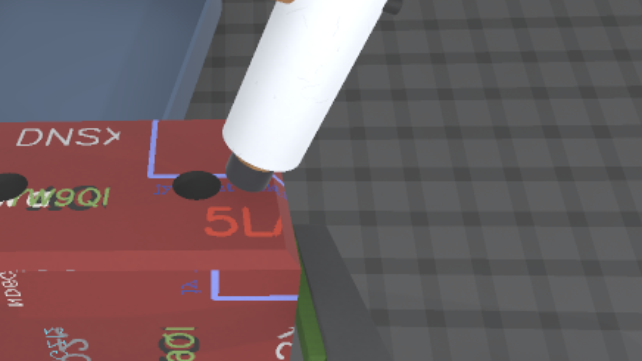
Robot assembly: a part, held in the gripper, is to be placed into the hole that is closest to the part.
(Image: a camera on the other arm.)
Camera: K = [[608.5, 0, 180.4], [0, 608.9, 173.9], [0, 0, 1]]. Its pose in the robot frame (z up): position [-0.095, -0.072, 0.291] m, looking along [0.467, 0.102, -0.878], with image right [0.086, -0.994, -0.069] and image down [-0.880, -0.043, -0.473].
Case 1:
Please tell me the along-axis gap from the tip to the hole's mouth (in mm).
3.2
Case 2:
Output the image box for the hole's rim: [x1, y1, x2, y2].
[172, 170, 221, 199]
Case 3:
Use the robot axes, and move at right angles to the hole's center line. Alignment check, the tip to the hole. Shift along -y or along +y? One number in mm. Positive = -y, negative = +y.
-7.8
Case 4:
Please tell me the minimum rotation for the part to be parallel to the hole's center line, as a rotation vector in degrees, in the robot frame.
[-17, 2, 8]
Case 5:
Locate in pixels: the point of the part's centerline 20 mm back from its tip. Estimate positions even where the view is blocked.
(297, 69)
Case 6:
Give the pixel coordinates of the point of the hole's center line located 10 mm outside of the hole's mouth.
(196, 132)
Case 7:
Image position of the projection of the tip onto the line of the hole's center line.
(196, 168)
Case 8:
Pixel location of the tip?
(245, 177)
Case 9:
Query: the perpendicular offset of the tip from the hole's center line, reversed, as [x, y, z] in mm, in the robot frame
[1.6, 7.8, -0.8]
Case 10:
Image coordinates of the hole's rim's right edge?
(221, 185)
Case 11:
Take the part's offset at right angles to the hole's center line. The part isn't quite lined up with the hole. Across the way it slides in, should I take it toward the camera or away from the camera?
away
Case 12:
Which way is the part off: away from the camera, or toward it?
toward
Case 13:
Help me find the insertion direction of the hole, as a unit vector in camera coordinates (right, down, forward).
[0.02, 0.81, 0.58]
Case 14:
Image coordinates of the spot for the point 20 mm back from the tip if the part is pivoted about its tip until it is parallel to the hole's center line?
(251, 58)
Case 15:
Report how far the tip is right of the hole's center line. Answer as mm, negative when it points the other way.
+7.8
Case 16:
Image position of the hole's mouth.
(196, 184)
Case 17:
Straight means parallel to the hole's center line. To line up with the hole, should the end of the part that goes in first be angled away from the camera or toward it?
toward
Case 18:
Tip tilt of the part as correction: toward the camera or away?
As correction, the tip should be tilted 3° toward the camera.
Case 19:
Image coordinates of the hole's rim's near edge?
(195, 200)
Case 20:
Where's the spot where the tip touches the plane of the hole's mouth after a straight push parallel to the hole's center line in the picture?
(245, 193)
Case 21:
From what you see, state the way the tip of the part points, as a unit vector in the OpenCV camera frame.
[-0.29, 0.73, 0.61]
